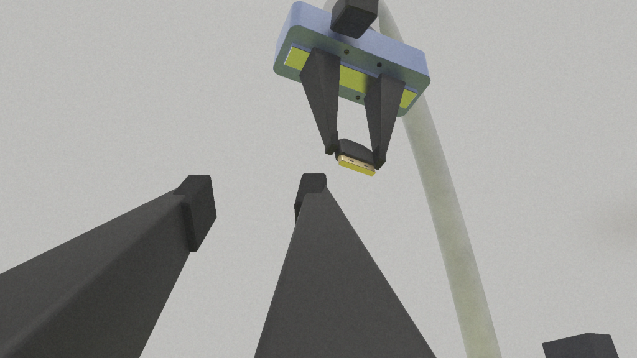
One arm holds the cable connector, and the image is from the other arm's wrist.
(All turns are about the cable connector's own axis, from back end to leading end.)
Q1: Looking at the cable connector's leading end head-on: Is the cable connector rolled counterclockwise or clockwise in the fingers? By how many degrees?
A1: clockwise, 6.8°
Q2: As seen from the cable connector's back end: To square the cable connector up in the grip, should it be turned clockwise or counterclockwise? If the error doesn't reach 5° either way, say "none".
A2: clockwise
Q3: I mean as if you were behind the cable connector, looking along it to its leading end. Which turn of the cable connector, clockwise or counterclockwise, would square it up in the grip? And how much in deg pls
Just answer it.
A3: clockwise, 6.8°
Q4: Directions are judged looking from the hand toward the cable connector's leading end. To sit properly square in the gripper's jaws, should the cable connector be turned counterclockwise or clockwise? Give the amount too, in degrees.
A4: clockwise, 6.8°
